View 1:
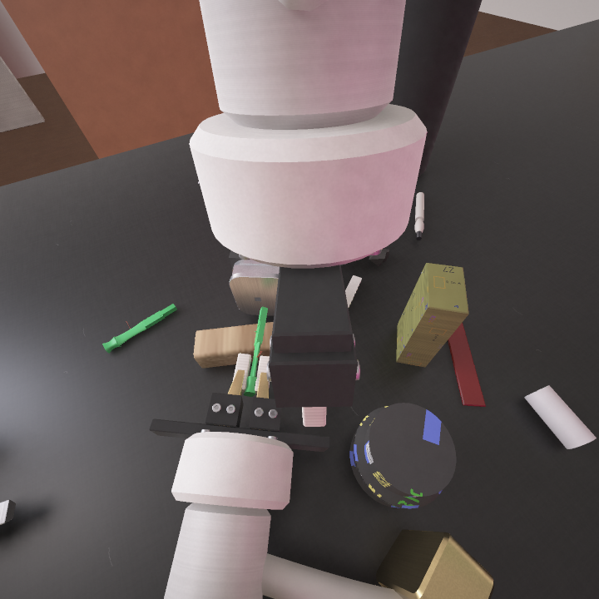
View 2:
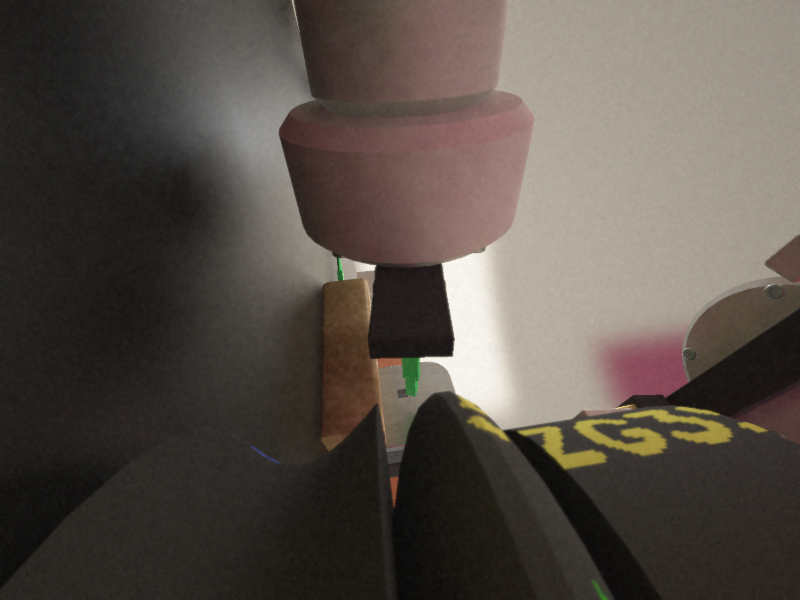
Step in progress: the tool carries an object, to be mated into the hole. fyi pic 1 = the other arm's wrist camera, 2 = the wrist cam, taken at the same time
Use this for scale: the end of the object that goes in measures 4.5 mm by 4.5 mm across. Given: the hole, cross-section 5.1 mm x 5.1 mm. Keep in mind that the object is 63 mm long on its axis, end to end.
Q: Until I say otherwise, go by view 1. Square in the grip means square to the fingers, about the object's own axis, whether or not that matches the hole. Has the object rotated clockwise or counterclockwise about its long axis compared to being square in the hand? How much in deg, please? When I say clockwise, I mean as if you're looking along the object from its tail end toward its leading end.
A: Unclear from this view: probably between 42 deg clockwise and 11 deg clockwise. I'd look again from closer, or from another side.
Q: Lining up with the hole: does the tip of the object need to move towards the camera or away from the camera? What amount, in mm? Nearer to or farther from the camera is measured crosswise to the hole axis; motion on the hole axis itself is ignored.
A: 5.6 mm away
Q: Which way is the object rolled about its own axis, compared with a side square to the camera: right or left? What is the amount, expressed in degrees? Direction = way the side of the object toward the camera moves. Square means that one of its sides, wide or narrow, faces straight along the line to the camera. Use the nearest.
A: Unclear from this view: probably between 41 deg left and 30 deg right. A closer look or another angle would help.
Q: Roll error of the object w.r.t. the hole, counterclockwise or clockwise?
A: Clockwise
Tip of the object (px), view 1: x=264, y=308
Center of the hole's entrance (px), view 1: x=257, y=299
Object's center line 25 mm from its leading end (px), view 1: x=258, y=339
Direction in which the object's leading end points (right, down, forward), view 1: [0.08, -0.82, 0.57]
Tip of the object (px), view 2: x=412, y=391
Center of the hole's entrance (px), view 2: x=402, y=393
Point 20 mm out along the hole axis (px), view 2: x=400, y=369
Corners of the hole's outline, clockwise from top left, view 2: x=396, y=389, x=406, y=388, x=408, y=396, x=398, y=398
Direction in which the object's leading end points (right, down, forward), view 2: [0.05, 0.76, 0.64]
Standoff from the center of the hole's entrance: 10.8 mm
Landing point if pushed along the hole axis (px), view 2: x=412, y=404
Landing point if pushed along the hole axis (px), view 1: x=266, y=296
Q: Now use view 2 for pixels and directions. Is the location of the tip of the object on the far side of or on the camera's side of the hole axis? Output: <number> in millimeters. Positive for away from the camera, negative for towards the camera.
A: -6.5
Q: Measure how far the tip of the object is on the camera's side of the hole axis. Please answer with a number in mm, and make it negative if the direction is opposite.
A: +6.5
